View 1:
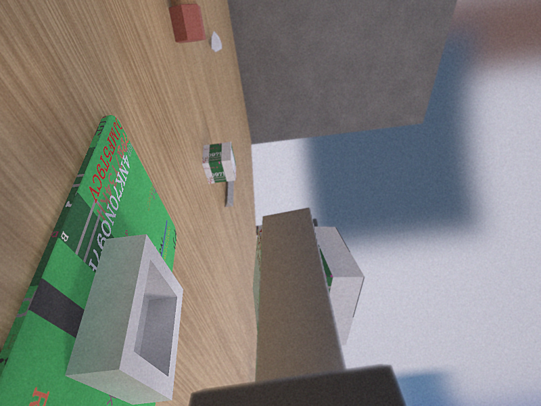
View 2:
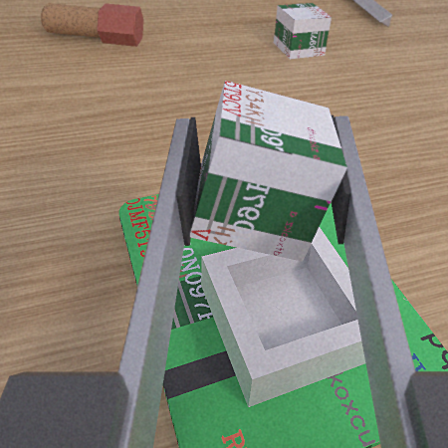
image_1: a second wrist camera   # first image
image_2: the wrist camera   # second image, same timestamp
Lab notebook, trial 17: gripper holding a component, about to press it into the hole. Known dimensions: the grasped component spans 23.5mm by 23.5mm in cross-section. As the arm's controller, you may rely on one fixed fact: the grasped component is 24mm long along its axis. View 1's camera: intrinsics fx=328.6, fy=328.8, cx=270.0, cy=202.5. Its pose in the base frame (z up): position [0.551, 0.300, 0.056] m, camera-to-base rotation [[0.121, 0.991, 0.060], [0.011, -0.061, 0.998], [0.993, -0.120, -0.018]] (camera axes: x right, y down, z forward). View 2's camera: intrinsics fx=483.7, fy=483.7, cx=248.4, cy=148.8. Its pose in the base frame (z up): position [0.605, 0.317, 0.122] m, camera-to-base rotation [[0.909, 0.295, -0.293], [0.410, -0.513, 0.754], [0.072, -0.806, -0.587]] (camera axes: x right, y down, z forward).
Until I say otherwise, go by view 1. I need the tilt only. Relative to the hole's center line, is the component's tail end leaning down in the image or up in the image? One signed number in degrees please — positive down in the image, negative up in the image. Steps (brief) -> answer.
Leading end at [258, 283]
20 mm back along its center line: [327, 283]
If it were straight, that would be at [330, 275]
The difference has a component of 7.3 px down in the image
At about 3.67 px/mm, that's 7.3 / 3.67 = 2.0 mm
Its tail end leans asin(2.0 / 20) = 6° that way, so its leading end points up in the image
Final answer: 6

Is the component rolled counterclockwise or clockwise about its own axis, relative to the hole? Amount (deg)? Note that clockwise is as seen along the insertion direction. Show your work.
Across its leading end, its midline runs from [255, 314] to [262, 248]
Matched to the hole, that would run from [254, 301] to [263, 261]
So it's rolled about 23° clockwise
Final answer: clockwise, 23°

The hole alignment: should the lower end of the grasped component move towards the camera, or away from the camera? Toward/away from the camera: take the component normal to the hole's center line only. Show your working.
View 1: leading end at [258, 283], hole at [159, 318]
View 2: leading end at [246, 212], hole at [291, 291]
Let g be the gap along the axis, d the offset away from view 1's camera, and s the offset downward in view 1
s ≈ -6.8 mm
In view 1 it looks 26.1 mm out along the axis: 0.93 g + 0.36 d + 0.01 s = 26.1
In view 2 it looks -12.7 mm across the axis (right is positive): 0.5 d + 0.86 s = -12.7
Solving: g = 33.4 mm, d = -13.7 mm
Final answer: away

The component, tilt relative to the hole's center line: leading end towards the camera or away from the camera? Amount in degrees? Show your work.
If it were straight, the component would be seen about 85° from end-on
It's seen about 97° from end-on
Its tail end leans 97 - 85 = 12° away from the camera, so its leading end points towards the camera
Final answer: towards, 12°
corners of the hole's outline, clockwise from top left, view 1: [150, 259], [177, 296], [168, 376], [133, 351]
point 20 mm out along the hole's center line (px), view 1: [222, 311]
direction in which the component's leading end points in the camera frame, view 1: [-0.99, -0.03, -0.15]
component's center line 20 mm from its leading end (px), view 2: [274, 136]
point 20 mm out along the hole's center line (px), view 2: [301, 239]
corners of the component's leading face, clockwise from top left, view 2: [199, 170], [293, 192], [302, 261], [189, 237]
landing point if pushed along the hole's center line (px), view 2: [238, 305]
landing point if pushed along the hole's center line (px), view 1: [140, 297]

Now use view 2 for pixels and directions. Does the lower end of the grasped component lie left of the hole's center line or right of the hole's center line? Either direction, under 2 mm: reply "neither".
left

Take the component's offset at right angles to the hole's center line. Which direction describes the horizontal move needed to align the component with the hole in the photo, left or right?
Right
